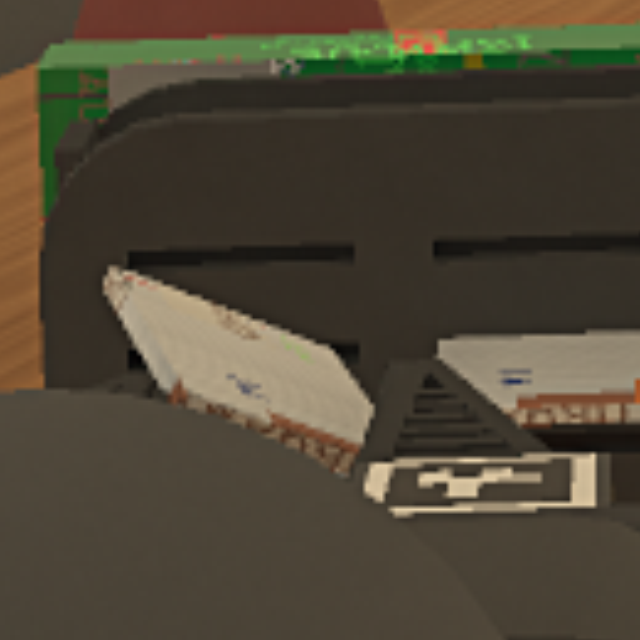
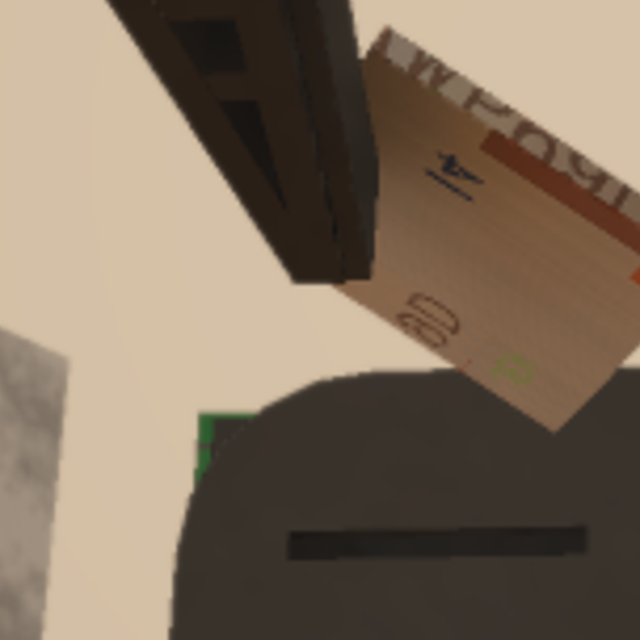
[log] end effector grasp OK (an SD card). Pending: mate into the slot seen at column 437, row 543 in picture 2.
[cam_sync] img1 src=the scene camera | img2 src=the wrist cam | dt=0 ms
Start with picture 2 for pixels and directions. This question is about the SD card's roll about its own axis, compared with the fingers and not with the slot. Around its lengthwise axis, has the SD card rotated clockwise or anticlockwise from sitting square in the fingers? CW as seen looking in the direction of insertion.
Clockwise

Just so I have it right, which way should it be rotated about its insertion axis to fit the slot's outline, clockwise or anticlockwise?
Anticlockwise

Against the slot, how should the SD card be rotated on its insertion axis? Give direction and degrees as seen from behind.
Anticlockwise 29°

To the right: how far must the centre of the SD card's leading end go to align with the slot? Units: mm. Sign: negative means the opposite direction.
-3

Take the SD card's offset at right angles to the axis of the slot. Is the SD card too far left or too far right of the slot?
right

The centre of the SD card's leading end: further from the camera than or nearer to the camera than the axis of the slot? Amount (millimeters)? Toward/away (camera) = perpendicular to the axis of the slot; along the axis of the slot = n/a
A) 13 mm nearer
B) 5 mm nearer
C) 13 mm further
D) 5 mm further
D

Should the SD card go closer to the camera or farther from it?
Closer

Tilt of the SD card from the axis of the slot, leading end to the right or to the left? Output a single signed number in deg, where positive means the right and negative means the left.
-18

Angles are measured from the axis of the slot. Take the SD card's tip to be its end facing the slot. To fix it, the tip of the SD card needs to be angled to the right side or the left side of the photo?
It needs to be angled to the right side.

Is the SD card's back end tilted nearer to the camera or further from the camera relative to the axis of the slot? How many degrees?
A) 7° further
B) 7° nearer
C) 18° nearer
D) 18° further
B

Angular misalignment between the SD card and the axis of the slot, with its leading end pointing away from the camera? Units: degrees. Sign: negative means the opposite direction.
7
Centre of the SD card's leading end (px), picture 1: (217, 317)
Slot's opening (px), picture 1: (239, 258)
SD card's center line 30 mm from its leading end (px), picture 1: (296, 437)
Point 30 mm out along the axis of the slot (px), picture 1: (207, 362)
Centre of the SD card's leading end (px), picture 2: (419, 328)
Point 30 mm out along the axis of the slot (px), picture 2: (398, 417)
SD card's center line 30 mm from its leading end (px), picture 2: (539, 162)
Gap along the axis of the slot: 33 mm
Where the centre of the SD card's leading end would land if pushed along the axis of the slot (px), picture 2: (458, 478)
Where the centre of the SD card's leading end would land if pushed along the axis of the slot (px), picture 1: (252, 207)

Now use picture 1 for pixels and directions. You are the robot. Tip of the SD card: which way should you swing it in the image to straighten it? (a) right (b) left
a

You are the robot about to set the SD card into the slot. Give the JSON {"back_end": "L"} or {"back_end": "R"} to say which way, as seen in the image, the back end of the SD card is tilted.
{"back_end": "R"}
